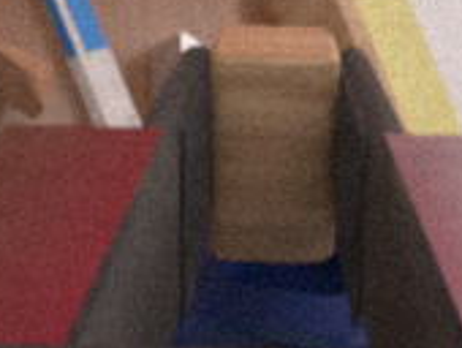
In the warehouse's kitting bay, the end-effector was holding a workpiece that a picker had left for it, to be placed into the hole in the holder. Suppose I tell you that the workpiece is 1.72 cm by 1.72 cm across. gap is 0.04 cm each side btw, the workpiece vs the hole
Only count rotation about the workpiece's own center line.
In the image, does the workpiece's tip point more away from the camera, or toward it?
Away
